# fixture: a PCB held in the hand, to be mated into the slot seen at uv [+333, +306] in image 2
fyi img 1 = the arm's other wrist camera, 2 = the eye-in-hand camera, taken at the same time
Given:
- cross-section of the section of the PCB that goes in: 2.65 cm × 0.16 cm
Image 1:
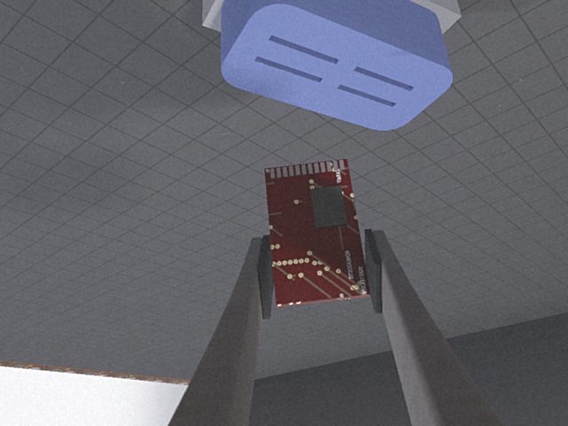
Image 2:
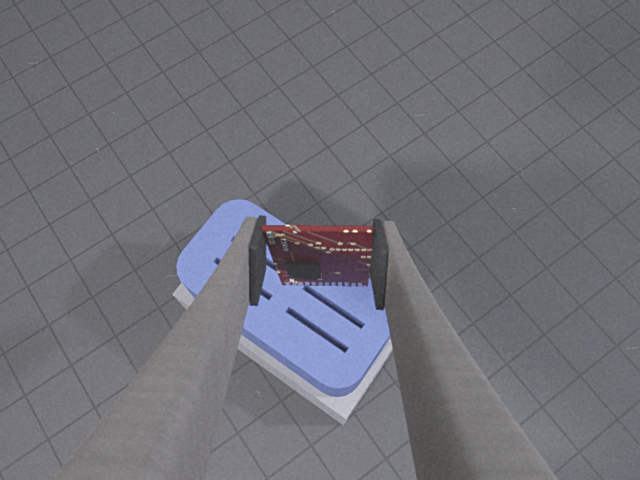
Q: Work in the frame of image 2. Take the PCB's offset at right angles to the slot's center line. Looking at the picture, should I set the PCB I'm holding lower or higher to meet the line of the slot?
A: higher

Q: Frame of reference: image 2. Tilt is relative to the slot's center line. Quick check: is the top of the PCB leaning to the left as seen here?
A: Yes.

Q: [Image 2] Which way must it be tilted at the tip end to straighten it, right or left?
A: left

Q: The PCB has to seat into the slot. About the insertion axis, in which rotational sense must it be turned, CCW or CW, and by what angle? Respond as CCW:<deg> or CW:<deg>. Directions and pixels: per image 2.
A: CW:33

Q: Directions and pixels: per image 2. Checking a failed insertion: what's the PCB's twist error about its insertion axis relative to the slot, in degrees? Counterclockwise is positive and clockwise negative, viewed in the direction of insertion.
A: 33°

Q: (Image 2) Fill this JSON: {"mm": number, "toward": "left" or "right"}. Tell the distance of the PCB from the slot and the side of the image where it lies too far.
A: {"mm": 3, "toward": "left"}
